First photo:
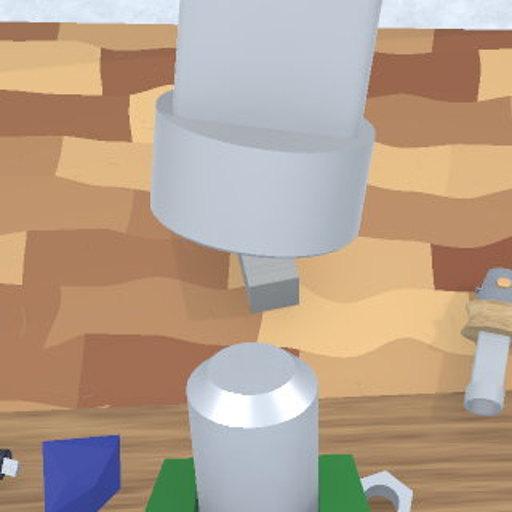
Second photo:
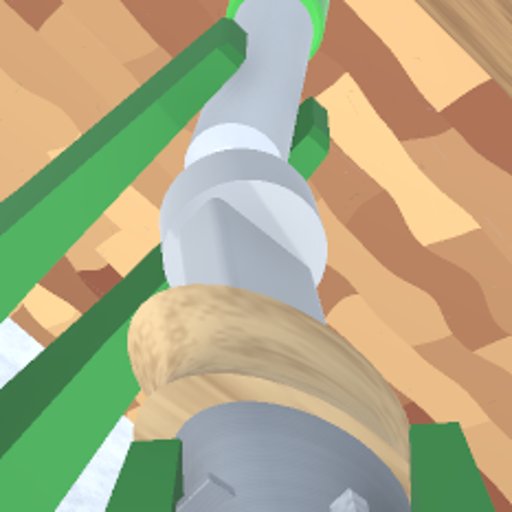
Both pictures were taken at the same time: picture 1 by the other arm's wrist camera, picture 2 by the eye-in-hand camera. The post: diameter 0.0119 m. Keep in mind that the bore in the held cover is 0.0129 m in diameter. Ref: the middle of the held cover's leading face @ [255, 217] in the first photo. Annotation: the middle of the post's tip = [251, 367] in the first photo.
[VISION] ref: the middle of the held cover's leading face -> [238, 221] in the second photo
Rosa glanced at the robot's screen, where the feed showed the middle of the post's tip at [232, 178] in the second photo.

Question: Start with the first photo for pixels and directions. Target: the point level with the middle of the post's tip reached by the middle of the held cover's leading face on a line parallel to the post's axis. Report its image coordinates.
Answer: [261, 352]

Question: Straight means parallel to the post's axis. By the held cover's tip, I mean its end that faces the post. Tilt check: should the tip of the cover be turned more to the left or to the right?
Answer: right

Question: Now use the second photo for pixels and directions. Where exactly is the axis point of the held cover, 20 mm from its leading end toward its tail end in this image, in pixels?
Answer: [257, 312]

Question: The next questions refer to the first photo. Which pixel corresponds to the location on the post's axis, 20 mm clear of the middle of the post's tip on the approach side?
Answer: [239, 155]

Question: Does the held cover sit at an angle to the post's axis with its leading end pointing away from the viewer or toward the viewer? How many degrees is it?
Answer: 7 degrees toward

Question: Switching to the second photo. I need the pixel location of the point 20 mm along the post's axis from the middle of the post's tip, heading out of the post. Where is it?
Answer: [210, 256]

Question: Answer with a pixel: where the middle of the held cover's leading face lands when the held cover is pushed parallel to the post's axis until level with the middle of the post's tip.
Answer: [251, 170]

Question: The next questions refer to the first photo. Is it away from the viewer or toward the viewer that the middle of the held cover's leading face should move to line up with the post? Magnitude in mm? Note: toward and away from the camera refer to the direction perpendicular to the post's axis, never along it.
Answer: 2.3 mm toward

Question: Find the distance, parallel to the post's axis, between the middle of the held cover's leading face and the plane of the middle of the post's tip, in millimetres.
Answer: 13.6 mm

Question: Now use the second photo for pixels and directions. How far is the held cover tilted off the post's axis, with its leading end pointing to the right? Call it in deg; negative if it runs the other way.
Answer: -11

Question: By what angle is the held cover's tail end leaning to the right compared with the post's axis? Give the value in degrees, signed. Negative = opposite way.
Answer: 11
